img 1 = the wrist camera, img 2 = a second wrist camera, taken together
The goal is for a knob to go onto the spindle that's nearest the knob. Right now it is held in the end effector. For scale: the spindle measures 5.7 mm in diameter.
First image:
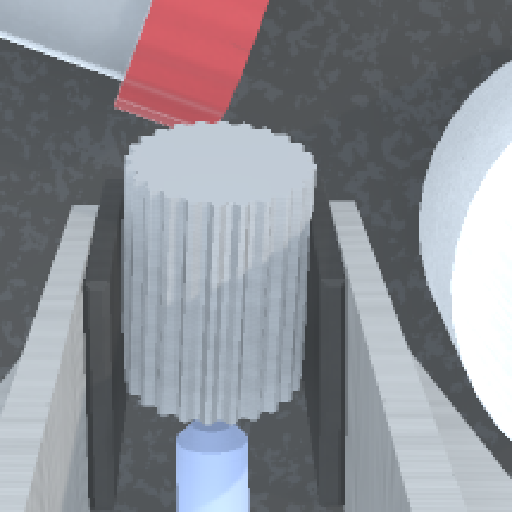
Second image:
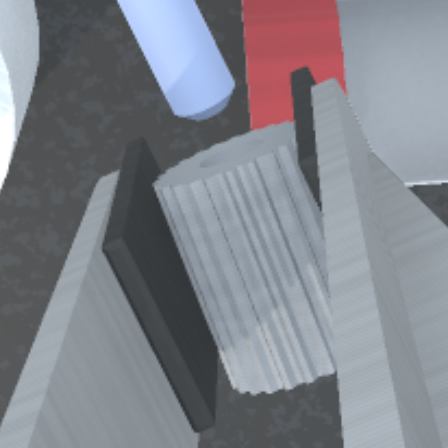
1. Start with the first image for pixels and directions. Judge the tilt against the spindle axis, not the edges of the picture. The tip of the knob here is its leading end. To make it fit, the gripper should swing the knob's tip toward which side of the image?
Right

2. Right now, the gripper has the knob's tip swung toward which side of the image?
Left

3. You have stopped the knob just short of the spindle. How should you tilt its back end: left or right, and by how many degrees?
Left, 2.8°

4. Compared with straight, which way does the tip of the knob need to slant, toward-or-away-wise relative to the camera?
Toward the camera
